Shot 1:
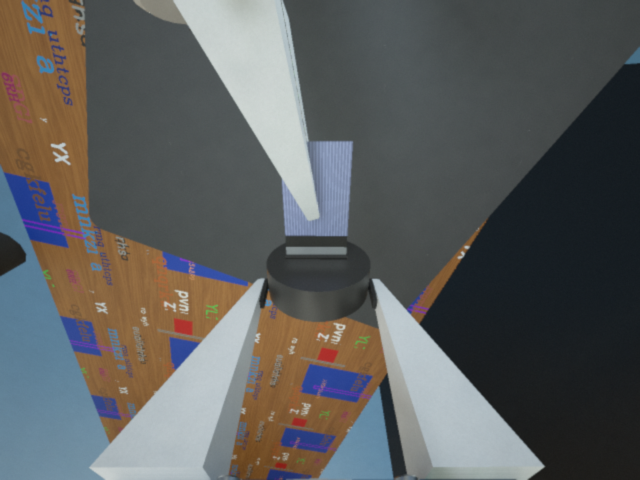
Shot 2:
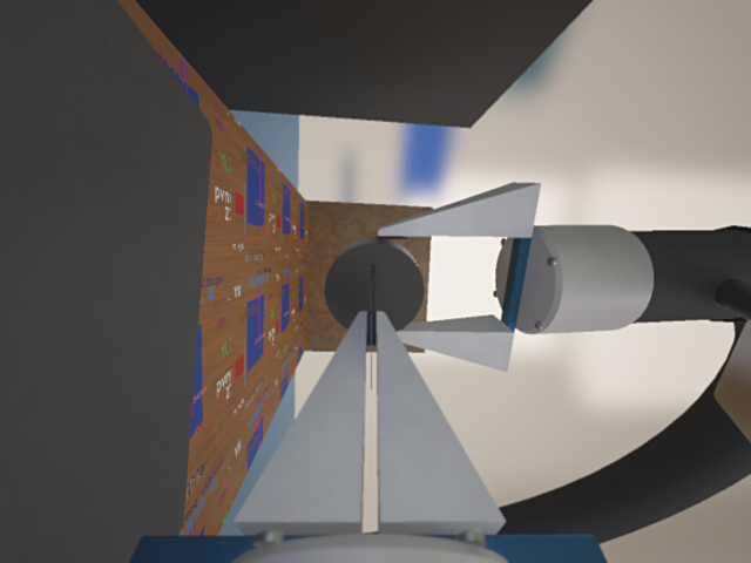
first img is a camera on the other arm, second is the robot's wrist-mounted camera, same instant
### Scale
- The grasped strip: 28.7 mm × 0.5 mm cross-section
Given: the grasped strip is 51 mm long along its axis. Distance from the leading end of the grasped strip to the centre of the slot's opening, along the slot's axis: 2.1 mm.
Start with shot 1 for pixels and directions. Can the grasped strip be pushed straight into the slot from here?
Yes. It's lined up and straight, so guide it straight in.
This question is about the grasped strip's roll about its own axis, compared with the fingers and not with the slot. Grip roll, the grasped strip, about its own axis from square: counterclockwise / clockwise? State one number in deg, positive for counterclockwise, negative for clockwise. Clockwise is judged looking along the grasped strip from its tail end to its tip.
0
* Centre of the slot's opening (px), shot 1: [316, 257]
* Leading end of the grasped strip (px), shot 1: [316, 254]
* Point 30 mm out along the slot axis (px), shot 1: [316, 198]
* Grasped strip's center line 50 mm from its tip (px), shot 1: [316, 144]
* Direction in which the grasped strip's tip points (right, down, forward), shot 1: [0.00, 0.89, 0.46]
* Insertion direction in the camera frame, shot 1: [0.00, 0.89, 0.46]
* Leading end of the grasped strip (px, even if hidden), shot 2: [371, 296]
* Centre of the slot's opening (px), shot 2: [371, 294]
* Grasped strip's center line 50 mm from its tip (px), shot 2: [371, 351]
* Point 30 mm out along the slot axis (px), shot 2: [371, 321]
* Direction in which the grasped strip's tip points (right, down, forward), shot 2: [-0.01, -0.33, 0.95]
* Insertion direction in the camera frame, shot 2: [-0.01, -0.33, 0.95]
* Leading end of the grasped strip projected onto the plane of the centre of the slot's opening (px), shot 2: [371, 294]
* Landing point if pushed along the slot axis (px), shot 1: [316, 257]
